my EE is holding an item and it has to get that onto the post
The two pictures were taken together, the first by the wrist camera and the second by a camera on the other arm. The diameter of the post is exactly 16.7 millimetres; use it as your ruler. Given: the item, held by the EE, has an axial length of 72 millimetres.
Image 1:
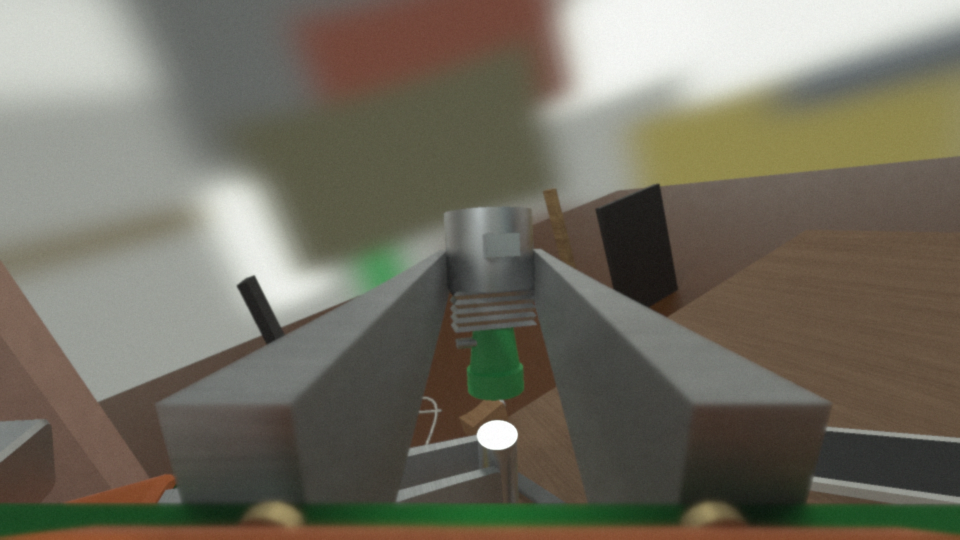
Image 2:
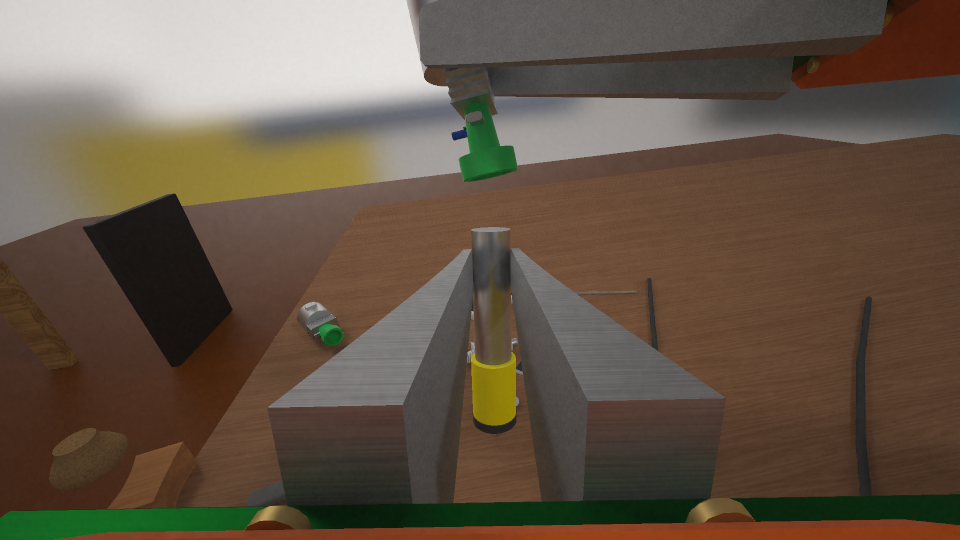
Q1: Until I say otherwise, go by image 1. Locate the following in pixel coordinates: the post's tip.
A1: [497, 434]

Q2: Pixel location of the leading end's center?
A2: [496, 389]

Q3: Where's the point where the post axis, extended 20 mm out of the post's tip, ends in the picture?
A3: [495, 392]

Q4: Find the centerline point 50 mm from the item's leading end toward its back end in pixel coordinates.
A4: [490, 266]

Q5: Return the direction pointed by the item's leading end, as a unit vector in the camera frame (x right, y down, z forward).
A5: [0.05, 1.00, 0.04]

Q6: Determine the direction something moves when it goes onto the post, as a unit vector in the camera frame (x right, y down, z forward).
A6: [0.04, 0.97, 0.24]

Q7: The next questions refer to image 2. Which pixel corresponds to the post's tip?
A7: [490, 229]

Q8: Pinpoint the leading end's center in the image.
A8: [490, 175]

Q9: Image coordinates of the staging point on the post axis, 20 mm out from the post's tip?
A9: [489, 180]

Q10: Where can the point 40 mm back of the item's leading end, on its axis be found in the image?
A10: [468, 73]

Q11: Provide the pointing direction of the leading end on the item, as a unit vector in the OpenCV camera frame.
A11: [0.21, 0.97, 0.15]

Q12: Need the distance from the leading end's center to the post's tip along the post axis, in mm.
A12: 21.9 mm

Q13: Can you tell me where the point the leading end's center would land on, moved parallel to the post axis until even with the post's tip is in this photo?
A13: [491, 229]

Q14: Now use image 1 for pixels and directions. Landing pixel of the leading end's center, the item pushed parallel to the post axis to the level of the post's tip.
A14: [497, 434]

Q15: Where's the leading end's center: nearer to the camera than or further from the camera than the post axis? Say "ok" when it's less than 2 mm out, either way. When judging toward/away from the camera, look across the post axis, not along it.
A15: ok

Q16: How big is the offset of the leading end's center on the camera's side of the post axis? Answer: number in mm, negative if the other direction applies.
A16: 0.4

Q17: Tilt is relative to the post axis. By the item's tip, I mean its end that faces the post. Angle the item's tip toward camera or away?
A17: away

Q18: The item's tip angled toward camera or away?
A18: toward

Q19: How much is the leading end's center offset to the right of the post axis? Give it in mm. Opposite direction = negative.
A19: 0.3
